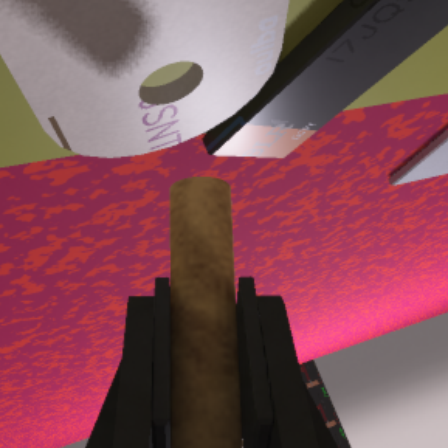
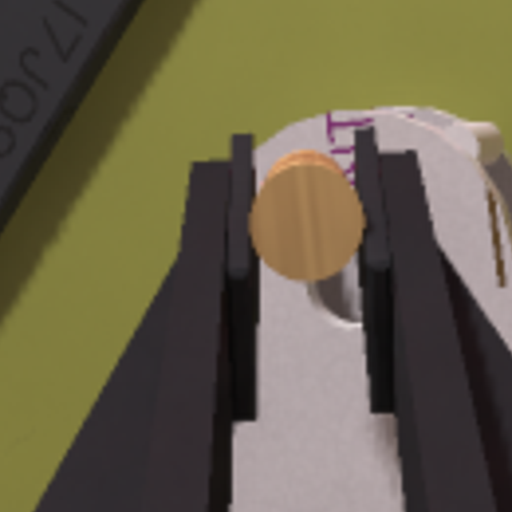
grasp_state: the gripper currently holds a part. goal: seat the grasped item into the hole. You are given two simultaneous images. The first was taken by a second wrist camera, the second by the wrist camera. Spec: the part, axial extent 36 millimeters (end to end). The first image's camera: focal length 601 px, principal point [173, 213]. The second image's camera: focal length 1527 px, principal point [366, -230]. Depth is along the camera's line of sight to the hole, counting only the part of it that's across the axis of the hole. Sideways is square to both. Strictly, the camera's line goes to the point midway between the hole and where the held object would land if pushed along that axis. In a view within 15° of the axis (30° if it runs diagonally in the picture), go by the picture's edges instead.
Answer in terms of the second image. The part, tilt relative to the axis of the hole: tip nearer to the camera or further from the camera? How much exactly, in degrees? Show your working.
Tip at [305, 194]
30 mm back along its center line: [306, 216]
If it were straight, that would be at [186, 223]
The difference has a component of 109.7 px nearer to the camera
At about 11.62 px/mm, that's 109.7 / 11.62 = 9.4 mm
Its tail end leans asin(9.4 / 30) = 18° that way, so its tip points further from the camera
Answer: 18° further
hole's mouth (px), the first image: [171, 84]
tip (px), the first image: [200, 189]
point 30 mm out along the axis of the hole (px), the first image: [255, 286]
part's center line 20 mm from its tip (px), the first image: [203, 328]
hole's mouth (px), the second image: [347, 281]
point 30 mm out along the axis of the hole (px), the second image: [245, 326]
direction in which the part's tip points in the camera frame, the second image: [-0.04, 0.21, 0.98]
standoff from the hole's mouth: 12.0 mm
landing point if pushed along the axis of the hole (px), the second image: [342, 186]
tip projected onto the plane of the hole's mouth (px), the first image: [172, 120]
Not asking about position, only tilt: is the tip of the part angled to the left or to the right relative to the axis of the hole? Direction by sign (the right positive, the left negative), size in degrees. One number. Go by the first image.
19
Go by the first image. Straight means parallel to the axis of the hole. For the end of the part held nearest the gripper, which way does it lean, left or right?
left
